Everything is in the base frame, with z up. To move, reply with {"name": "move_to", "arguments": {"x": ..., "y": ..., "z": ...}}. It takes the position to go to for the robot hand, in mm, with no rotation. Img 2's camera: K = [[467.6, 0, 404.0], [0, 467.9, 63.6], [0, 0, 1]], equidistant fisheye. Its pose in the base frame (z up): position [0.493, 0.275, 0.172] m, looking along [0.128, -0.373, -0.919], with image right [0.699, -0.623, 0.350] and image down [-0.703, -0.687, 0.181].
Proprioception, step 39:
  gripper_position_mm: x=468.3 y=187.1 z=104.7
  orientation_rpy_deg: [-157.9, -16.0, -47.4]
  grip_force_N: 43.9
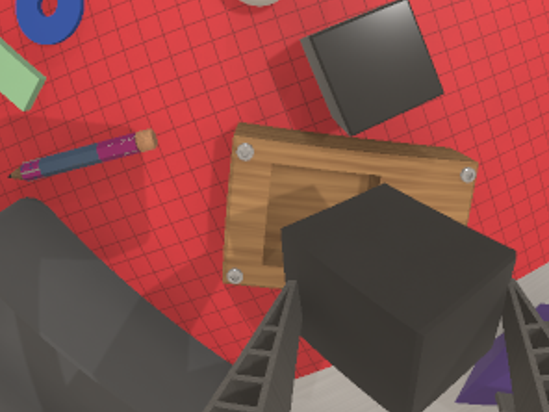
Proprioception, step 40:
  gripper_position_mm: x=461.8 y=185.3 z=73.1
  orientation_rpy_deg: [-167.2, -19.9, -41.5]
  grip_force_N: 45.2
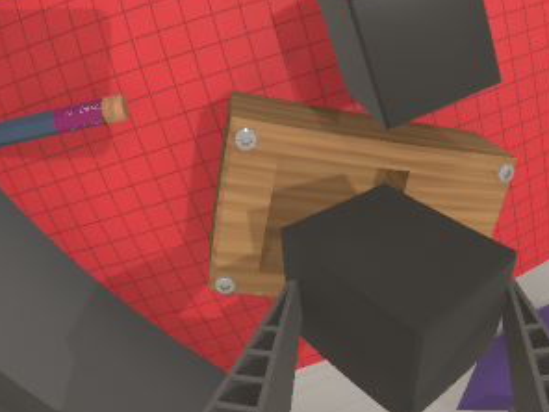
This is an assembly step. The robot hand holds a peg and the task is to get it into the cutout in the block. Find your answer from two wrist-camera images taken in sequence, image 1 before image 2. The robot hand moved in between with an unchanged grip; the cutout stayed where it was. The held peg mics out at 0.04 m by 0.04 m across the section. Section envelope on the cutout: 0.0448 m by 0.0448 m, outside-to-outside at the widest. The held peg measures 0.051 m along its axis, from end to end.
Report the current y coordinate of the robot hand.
185.3 mm
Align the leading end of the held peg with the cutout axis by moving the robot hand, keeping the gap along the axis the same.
{"name": "move_to", "arguments": {"x": 466.5, "y": 186.8, "z": 73.1}}
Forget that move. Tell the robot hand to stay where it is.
{"name": "move_to", "arguments": {"x": 461.8, "y": 185.3, "z": 73.1}}
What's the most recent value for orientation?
[-167.2, -19.9, -41.5]
